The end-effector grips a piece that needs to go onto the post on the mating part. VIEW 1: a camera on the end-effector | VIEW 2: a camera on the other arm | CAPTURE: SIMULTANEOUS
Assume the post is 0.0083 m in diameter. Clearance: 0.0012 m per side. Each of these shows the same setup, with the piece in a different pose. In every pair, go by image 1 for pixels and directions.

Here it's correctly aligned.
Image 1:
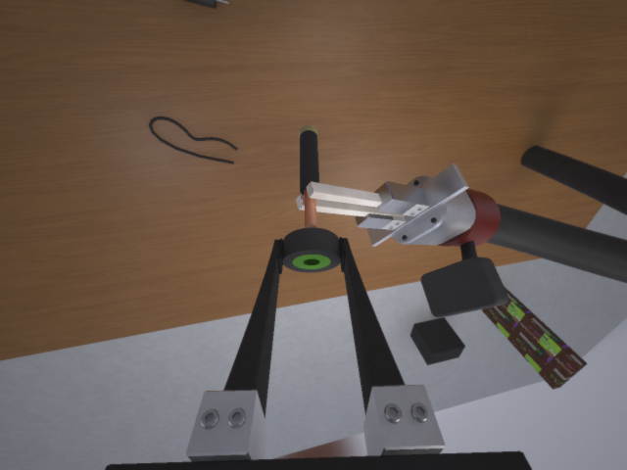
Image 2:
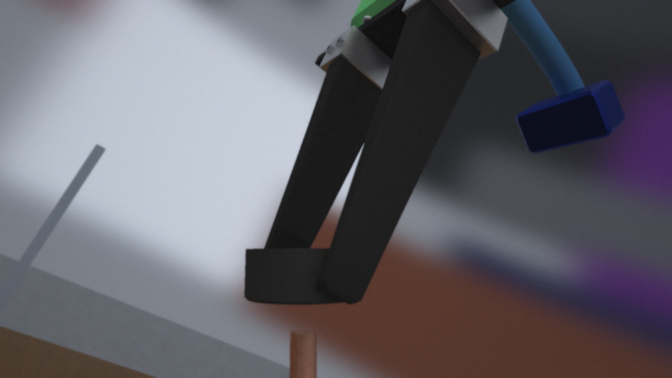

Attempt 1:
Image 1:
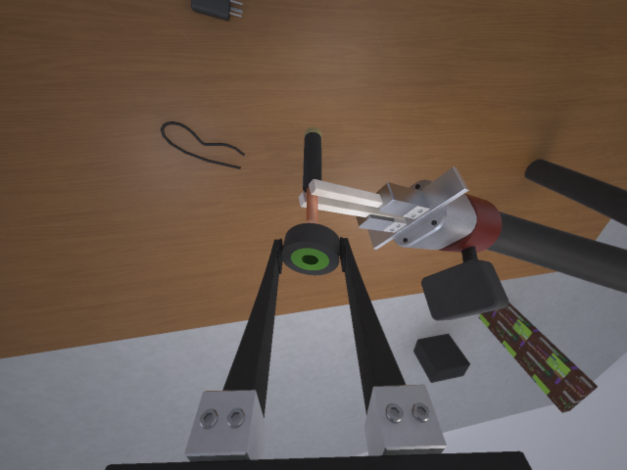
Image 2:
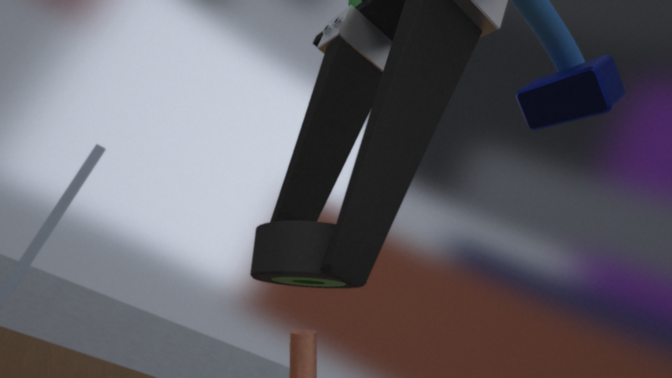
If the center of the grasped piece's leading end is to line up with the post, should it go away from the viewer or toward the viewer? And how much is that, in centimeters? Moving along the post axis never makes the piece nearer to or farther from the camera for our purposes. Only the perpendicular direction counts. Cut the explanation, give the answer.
Away, 0.13 cm
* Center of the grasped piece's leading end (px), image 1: [312, 240]
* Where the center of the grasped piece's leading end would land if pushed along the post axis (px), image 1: [312, 222]
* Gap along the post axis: 1.50 cm

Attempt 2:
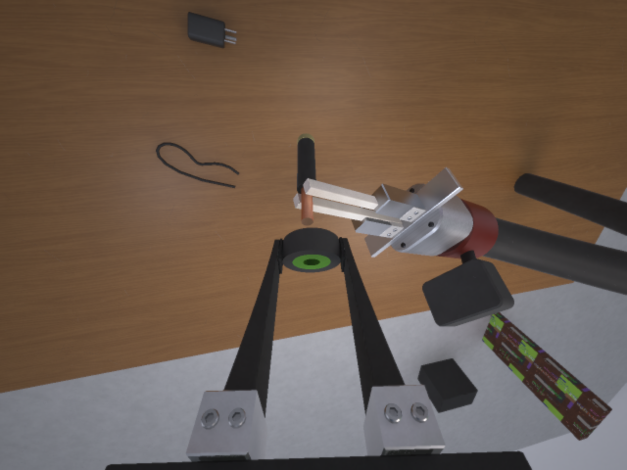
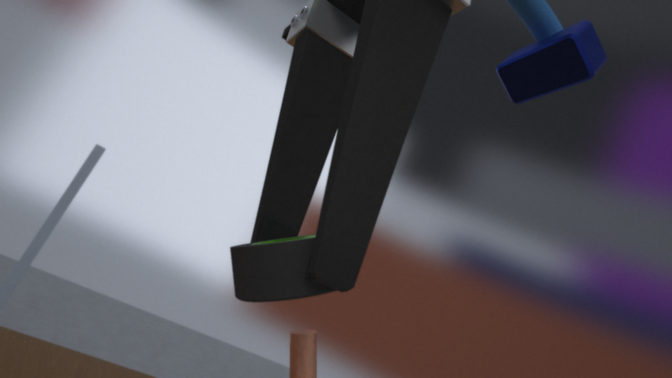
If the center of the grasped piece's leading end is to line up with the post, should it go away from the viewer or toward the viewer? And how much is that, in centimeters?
Toward, 0.38 cm
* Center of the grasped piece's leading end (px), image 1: [311, 240]
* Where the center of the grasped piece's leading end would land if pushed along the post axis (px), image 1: [310, 225]
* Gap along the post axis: 1.32 cm

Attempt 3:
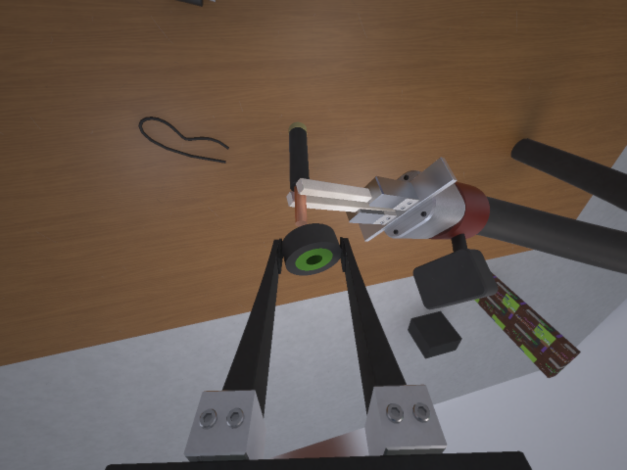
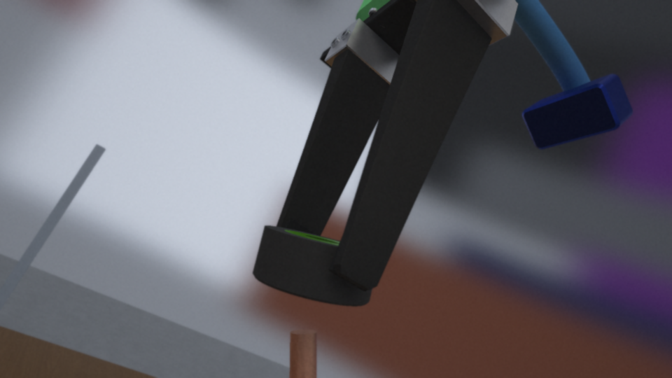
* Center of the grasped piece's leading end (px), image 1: [308, 241]
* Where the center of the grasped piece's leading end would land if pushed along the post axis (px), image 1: [307, 223]
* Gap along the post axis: 1.34 cm

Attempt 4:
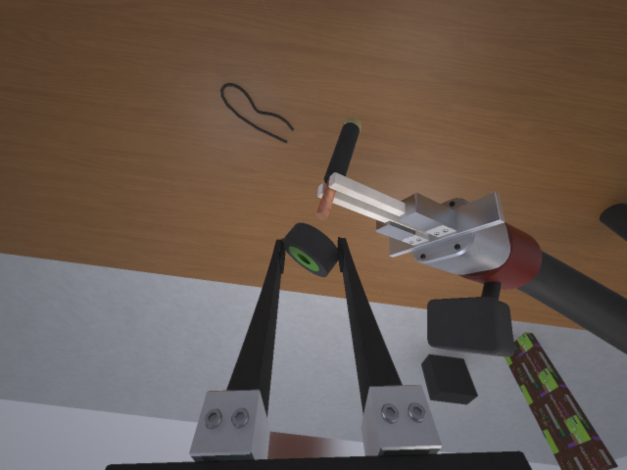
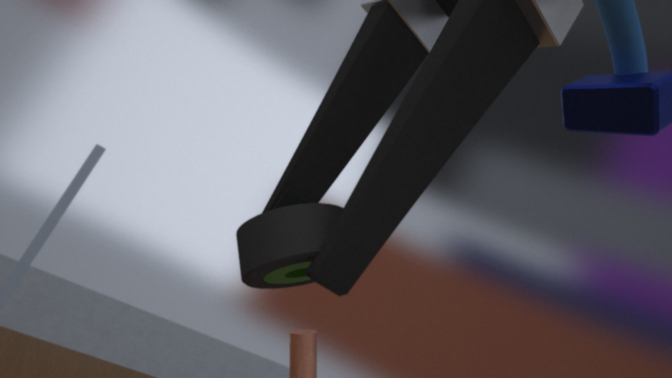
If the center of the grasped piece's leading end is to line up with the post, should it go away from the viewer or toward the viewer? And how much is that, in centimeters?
Toward, 0.18 cm
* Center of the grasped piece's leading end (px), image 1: [317, 241]
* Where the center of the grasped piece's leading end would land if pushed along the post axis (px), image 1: [325, 218]
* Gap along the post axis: 1.80 cm
